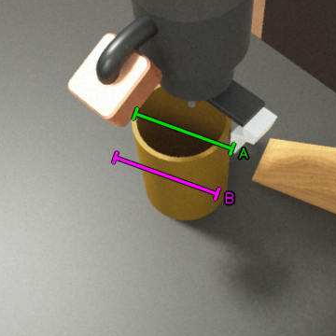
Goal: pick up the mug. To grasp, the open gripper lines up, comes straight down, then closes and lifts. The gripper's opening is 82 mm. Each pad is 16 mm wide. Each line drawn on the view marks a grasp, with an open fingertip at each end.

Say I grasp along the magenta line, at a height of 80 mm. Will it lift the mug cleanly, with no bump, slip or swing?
No
